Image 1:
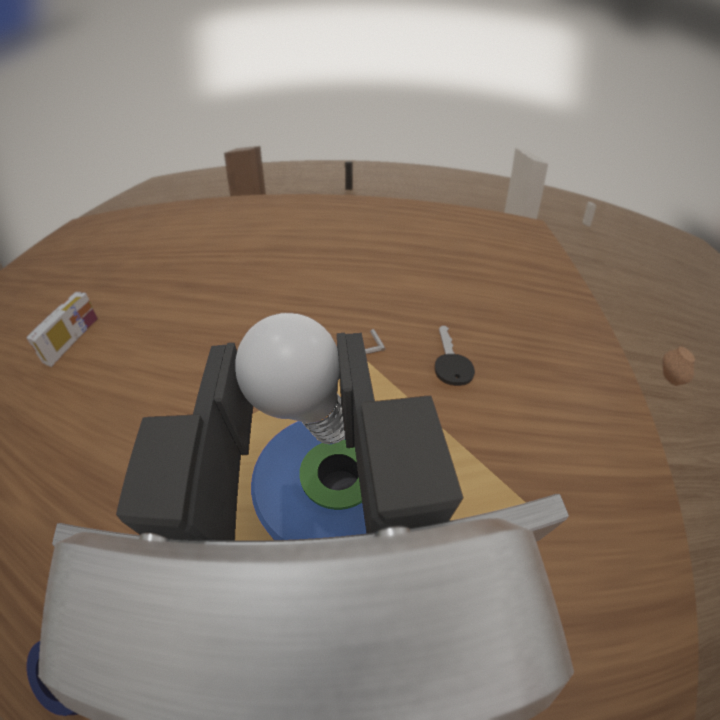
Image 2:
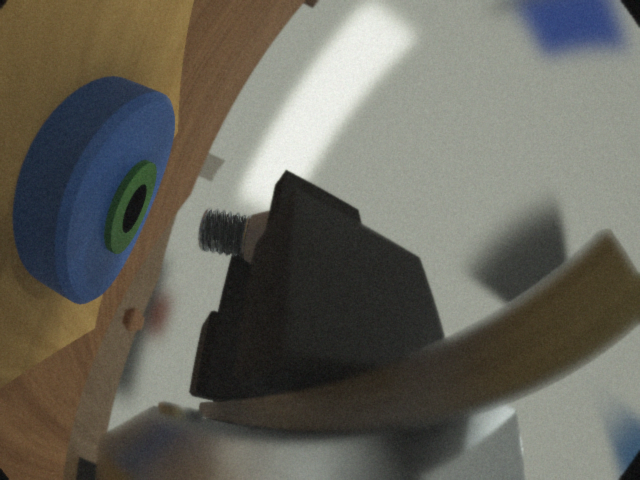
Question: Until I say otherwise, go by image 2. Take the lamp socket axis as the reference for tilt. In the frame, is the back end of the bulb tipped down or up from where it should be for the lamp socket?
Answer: up
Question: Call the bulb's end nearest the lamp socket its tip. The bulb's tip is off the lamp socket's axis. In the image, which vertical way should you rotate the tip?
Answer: Up
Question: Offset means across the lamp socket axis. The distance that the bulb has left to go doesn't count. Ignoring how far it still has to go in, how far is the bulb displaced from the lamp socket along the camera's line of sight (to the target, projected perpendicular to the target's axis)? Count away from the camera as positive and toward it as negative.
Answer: +2.9 mm
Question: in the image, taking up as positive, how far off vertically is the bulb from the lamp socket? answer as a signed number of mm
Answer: +3.1 mm
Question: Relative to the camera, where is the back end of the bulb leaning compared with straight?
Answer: Toward the camera
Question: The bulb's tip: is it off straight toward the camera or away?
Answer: Away, by 16.1°.
